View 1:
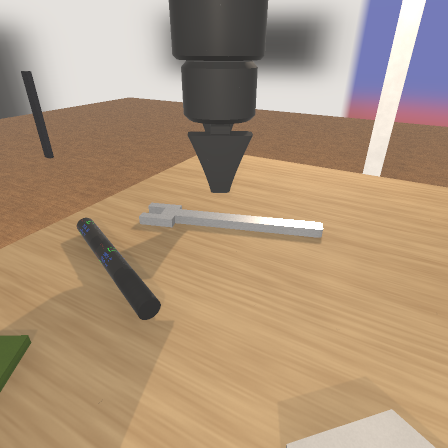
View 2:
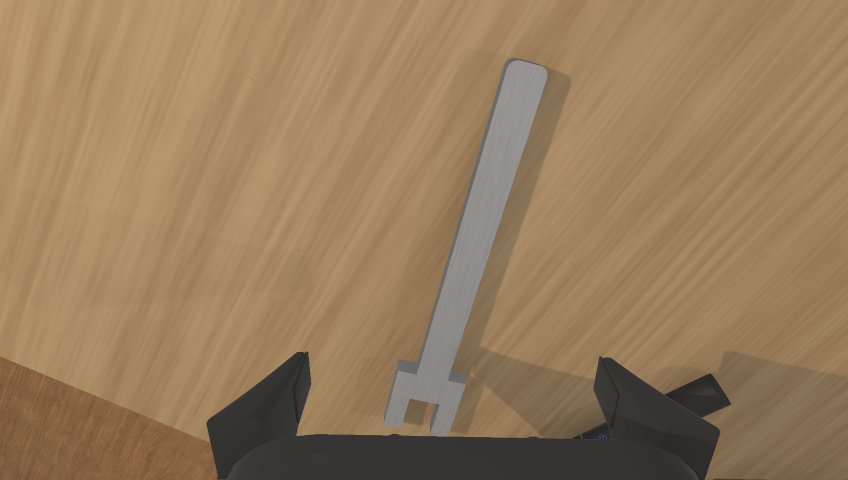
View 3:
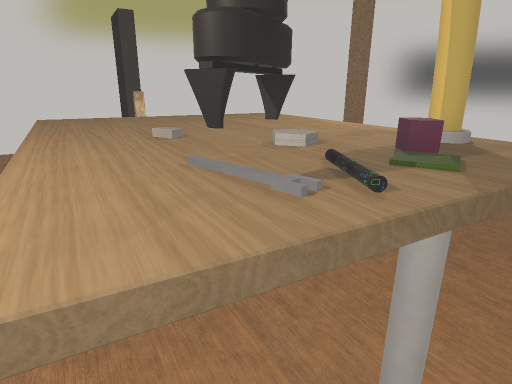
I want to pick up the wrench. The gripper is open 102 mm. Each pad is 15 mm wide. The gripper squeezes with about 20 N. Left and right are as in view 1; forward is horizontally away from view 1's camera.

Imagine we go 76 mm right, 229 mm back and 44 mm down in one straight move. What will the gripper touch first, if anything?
The pentagonal block
